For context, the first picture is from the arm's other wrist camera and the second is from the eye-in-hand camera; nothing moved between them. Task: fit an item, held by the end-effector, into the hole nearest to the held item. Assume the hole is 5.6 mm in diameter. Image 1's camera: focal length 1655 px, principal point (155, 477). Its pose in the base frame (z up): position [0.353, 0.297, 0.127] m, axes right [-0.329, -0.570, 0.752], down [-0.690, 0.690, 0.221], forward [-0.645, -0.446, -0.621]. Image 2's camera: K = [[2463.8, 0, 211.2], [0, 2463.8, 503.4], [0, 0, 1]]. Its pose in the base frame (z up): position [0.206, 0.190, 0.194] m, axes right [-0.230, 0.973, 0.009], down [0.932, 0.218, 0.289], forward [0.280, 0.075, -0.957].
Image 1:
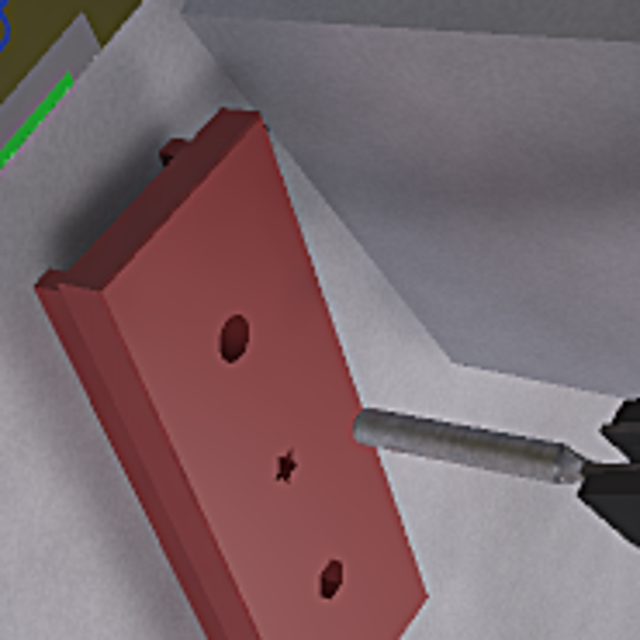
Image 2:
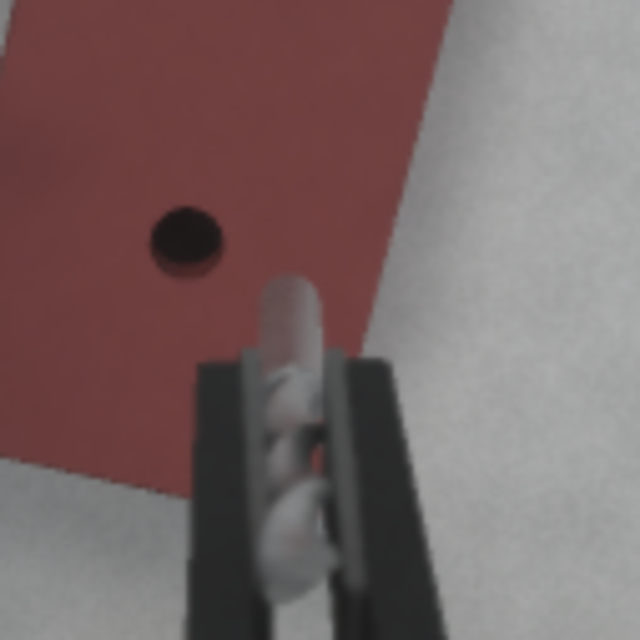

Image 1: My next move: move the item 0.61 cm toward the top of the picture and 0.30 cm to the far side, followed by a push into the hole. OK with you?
No. Tilt the item's tail end 2° toward the bottom of the picture, pivoting on its leading end. Then make that move, and guide it straight in.

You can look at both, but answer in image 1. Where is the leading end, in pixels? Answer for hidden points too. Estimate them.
(361, 425)

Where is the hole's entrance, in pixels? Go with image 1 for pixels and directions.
(234, 338)

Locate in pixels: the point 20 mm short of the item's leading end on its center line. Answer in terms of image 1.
(533, 458)

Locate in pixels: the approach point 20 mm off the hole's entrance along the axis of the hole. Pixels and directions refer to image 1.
(381, 370)

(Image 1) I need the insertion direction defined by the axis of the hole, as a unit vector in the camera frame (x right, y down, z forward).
[-0.75, -0.22, 0.62]

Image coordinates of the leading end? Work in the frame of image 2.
(288, 302)

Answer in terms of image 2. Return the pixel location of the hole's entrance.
(186, 244)

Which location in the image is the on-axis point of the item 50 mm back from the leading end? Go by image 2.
(300, 558)

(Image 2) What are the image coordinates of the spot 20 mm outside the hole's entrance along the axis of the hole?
(186, 300)

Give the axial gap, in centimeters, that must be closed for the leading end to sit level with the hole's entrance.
2.10 cm

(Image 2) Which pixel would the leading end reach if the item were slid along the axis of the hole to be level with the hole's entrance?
(277, 242)

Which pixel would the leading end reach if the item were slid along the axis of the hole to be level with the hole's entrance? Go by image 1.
(206, 387)

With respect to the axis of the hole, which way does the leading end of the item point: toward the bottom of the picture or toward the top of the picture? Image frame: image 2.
up

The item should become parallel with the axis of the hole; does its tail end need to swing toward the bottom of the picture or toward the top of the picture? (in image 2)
up
